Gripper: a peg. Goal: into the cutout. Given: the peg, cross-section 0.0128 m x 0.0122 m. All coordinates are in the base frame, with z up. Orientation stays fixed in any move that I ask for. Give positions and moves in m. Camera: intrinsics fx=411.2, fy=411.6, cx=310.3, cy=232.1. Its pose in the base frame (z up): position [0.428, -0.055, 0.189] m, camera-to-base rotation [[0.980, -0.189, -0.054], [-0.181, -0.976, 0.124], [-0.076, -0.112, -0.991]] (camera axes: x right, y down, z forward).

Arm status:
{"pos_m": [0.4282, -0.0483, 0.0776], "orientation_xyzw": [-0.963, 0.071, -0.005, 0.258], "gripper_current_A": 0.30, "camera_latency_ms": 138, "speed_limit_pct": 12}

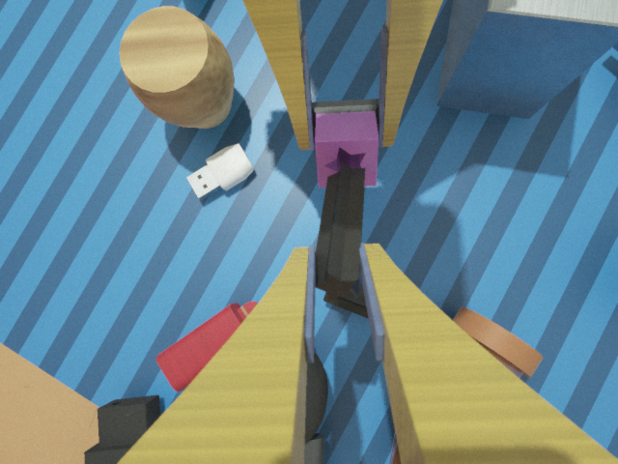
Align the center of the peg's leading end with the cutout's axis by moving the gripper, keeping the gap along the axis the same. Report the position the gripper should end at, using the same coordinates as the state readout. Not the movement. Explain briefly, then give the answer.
Now at [0.4282, -0.0483, 0.0776]
Move by [-0.0002, 0.0010, 0.0012]
x: 0.4282 - 0.0002 = 0.4280
y: -0.0483 + 0.0010 = -0.0473
z: 0.0776 + 0.0012 = 0.0788
=> [0.4280, -0.0473, 0.0788]
